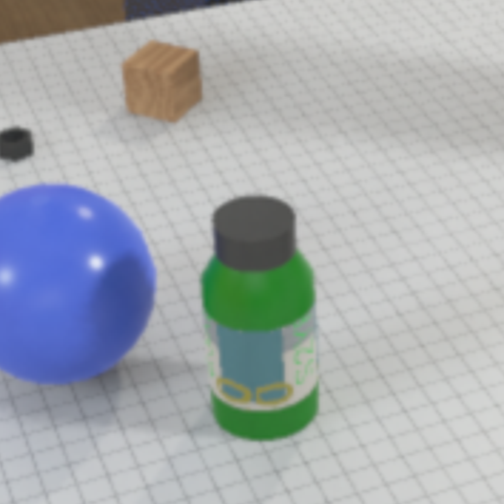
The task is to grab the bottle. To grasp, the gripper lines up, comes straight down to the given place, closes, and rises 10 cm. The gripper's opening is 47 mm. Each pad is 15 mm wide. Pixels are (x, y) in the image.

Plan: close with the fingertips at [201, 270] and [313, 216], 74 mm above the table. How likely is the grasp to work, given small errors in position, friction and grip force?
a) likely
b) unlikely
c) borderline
a
